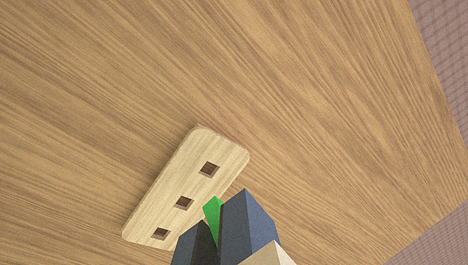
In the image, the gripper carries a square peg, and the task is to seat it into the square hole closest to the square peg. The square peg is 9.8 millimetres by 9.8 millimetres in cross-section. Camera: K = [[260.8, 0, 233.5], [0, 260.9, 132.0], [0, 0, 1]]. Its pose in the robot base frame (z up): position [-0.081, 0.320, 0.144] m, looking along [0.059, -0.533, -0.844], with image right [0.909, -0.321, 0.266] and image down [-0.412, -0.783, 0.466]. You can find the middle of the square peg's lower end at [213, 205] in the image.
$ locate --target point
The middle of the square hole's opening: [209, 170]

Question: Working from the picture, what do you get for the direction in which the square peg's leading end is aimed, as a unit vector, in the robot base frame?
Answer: [-0.10, -0.06, -0.99]

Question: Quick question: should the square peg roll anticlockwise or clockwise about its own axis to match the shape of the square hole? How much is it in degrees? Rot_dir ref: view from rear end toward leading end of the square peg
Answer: Anticlockwise, 16°

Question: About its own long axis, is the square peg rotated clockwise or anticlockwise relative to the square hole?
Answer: Clockwise

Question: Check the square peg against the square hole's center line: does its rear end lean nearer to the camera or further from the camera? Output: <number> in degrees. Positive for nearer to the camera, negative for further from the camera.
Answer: 5

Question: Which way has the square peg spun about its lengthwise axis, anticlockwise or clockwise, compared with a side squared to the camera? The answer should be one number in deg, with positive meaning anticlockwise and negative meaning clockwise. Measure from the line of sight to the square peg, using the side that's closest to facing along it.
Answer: 22

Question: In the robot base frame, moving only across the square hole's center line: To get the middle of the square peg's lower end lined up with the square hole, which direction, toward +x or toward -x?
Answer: +x

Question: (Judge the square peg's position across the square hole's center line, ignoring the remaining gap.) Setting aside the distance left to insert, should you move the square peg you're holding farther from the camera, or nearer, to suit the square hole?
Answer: Nearer

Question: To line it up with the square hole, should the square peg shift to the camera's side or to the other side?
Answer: the camera's side

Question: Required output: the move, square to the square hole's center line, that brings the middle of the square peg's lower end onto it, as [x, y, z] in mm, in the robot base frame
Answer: [4.4, 5.2, 0.0]
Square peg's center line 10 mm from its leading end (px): [218, 217]
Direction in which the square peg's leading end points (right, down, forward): [-0.34, -0.37, 0.87]
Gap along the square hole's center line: 25.3 mm
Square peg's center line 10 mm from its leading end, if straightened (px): [217, 218]
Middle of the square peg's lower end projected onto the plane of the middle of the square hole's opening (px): [206, 178]
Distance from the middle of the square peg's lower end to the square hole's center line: 6.8 mm
